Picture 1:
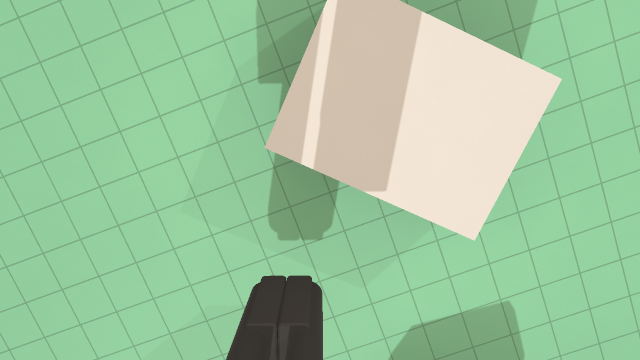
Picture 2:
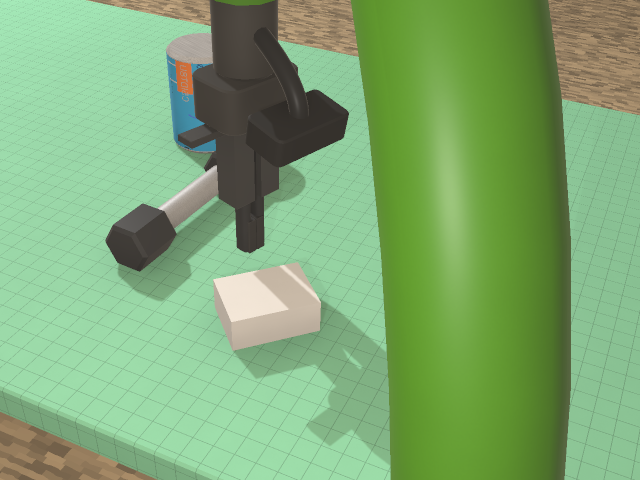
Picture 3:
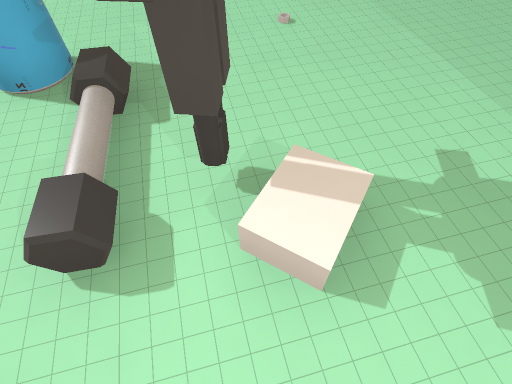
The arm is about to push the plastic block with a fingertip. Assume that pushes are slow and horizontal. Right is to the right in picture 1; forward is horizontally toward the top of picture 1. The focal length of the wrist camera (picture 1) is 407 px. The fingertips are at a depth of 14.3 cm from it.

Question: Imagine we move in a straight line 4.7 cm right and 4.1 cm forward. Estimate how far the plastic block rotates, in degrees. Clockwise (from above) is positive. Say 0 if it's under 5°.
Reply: -24

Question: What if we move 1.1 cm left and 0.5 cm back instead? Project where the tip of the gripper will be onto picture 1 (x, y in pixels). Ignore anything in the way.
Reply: (255, 312)
